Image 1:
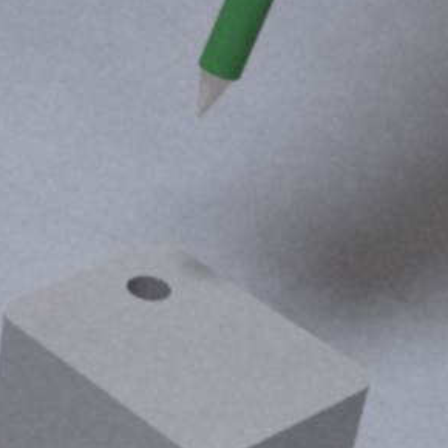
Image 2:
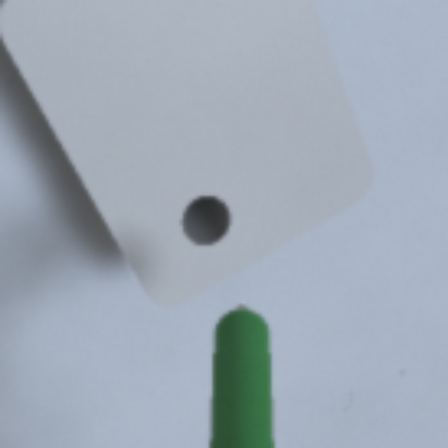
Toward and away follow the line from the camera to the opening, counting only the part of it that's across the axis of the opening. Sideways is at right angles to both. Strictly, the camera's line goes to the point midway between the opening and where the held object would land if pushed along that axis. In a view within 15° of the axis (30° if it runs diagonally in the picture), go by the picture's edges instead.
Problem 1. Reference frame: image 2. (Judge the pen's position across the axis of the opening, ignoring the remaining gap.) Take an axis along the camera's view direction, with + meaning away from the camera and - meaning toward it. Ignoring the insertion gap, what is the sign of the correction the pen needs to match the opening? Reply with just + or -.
+

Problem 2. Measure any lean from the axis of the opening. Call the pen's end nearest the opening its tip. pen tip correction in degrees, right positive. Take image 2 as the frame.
-12.2

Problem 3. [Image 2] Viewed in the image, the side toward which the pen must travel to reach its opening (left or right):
Right
